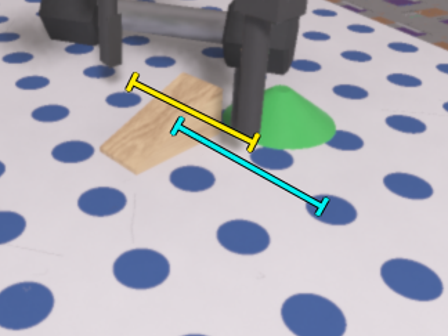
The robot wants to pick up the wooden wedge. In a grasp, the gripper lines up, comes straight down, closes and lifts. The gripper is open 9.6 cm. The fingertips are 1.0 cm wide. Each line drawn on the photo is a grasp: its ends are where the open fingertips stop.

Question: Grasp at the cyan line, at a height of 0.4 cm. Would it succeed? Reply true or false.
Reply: false
